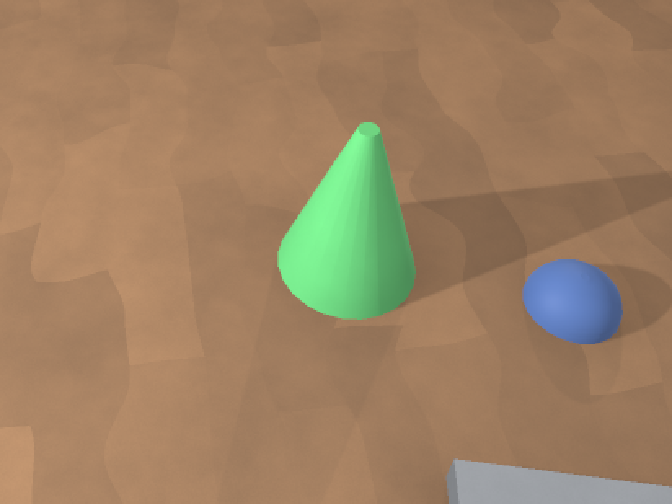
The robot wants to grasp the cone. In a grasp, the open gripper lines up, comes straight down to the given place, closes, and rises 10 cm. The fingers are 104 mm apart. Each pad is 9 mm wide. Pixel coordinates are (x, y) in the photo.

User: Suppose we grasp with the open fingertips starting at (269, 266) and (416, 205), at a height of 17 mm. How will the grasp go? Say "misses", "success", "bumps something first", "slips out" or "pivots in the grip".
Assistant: success
